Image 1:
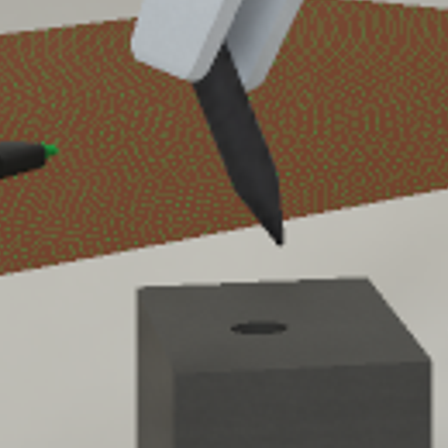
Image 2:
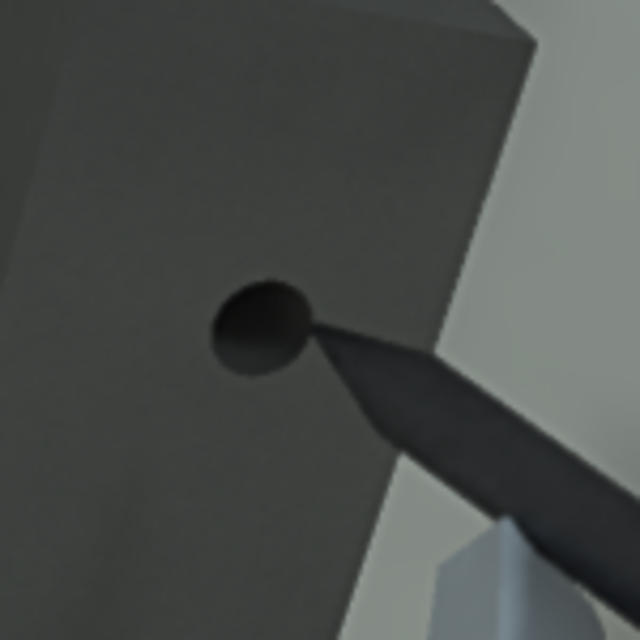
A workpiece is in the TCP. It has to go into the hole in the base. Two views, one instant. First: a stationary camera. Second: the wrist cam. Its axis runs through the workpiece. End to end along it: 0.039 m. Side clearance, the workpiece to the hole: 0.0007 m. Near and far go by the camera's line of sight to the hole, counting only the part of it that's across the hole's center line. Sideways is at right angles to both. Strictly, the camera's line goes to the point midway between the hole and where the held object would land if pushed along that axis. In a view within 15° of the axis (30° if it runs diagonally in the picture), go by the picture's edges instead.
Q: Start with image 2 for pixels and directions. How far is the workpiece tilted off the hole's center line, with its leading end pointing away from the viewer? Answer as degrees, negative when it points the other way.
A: -15

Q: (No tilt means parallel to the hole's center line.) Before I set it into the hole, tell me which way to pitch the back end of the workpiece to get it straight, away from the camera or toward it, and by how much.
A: Toward the camera by 15°

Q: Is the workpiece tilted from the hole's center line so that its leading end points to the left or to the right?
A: Left

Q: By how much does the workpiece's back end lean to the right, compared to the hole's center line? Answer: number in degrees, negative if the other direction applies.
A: 15

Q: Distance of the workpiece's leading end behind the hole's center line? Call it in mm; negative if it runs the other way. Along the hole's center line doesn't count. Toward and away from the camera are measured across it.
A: -5.6

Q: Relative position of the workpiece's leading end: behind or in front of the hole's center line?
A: In front
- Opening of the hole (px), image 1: (259, 328)
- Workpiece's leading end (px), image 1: (281, 244)
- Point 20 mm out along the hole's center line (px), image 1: (259, 172)
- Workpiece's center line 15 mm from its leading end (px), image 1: (238, 136)
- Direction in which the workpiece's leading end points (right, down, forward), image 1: [0.35, 0.93, 0.12]
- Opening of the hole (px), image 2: (262, 328)
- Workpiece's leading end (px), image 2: (315, 328)
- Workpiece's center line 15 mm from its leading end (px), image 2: (478, 447)
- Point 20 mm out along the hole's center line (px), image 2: (361, 482)
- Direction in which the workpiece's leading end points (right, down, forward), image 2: [-0.63, -0.41, 0.66]
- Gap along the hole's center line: 11.8 mm
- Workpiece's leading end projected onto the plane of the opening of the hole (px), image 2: (258, 245)
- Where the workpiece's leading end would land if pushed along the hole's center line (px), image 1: (281, 337)

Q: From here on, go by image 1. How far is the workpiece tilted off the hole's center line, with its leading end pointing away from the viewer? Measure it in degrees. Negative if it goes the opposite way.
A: 4

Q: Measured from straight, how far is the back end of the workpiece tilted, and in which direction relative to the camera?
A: 4°, toward the camera
